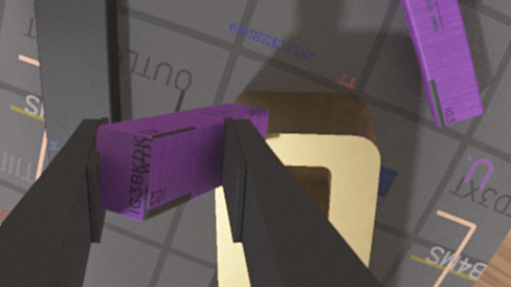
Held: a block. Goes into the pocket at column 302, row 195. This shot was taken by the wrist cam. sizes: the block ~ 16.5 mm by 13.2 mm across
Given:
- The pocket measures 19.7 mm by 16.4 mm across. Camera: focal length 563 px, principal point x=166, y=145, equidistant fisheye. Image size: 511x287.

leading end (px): x=244, y=135
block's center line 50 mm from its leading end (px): x=138, y=168
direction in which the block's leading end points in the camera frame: [0.53, -0.14, 0.84]
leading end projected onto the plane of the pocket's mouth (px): x=246, y=128
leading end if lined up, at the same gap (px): x=302, y=204
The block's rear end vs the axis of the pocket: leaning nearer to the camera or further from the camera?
nearer
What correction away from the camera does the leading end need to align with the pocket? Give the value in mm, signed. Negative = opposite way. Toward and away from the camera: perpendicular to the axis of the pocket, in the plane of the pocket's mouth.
18.5
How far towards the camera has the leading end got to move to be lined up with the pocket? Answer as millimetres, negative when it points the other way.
-18.5
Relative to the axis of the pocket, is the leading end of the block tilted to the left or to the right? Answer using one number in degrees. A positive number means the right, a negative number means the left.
19
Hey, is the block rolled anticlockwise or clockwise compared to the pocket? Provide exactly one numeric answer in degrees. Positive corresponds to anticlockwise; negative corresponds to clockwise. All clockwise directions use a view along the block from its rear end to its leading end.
-4
